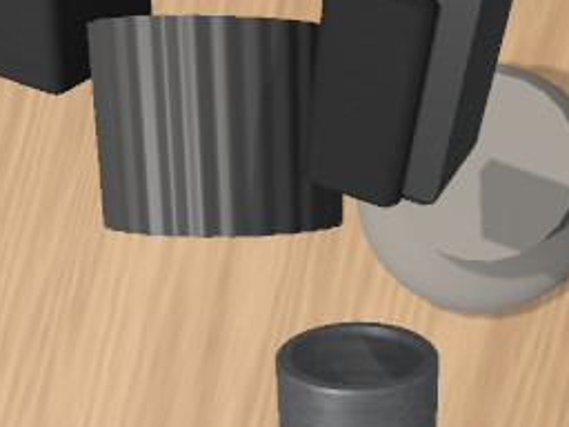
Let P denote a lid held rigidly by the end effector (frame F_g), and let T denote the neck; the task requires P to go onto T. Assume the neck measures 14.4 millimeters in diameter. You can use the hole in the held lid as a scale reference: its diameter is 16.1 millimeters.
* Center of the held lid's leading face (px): (226, 222)
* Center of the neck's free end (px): (357, 353)
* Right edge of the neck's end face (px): (438, 349)
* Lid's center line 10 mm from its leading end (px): (220, 100)
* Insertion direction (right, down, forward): [0.00, 0.88, 0.47]
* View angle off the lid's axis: 84°
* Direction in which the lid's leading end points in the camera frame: [-0.01, 0.96, 0.29]
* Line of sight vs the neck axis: 64°
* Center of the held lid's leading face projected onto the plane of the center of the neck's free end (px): (235, 334)
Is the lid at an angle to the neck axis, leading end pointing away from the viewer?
No
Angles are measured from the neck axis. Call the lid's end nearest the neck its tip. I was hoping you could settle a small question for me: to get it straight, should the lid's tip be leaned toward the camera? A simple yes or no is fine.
No
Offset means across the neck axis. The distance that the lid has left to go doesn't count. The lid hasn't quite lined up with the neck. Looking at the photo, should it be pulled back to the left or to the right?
It should be pulled back to the right.
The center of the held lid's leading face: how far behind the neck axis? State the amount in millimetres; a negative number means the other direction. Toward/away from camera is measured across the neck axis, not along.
5.3
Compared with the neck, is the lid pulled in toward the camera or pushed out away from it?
Pushed out
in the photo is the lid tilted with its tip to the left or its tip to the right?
left
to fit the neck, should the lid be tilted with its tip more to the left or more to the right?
right
